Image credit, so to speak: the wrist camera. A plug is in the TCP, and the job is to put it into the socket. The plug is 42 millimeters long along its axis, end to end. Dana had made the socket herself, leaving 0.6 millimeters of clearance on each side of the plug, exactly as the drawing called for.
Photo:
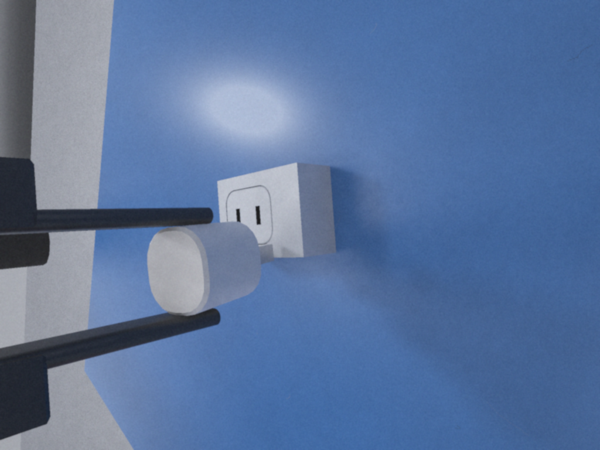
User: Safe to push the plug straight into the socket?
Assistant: No. Tilt the plug's rear end 3° toward the top of the picture and 15° to the far side, pivoting on its tip. Shift the plug 14.7 mm toward the top of the picture and 9.5 mm to the far side. Then slide it straight in.

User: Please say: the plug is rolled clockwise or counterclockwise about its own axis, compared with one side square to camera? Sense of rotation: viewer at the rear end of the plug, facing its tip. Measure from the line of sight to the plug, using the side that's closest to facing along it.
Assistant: Clockwise
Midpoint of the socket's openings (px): (248, 216)
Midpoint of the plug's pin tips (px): (258, 253)
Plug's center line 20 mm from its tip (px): (224, 260)
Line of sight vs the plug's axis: 36°
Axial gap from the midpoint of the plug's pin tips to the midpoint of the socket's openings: 3.9 mm
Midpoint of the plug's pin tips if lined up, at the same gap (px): (240, 216)
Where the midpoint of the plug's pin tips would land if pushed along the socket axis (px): (266, 252)
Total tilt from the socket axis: 15°
